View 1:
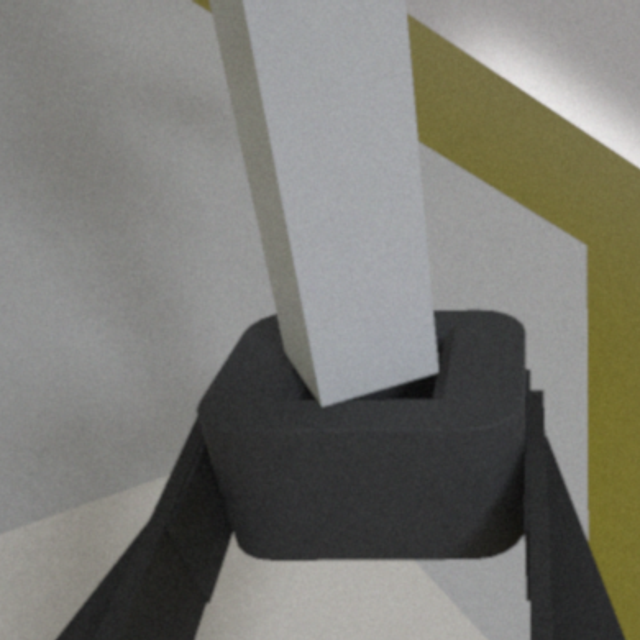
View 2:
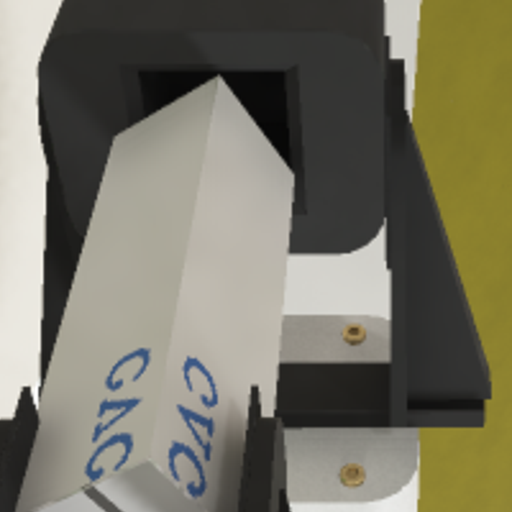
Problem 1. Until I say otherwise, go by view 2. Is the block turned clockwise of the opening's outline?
No.

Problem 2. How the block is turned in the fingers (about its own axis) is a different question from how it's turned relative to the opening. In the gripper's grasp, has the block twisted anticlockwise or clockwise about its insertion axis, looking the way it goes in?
Anticlockwise

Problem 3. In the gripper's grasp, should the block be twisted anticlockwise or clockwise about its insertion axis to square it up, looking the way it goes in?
Clockwise

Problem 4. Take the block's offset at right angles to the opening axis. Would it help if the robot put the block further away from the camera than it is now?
No

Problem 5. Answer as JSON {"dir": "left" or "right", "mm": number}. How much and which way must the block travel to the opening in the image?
{"dir": "right", "mm": 1.3}

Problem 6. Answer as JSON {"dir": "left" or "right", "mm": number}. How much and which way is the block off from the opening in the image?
{"dir": "left", "mm": 1.3}

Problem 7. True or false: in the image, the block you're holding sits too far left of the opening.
True
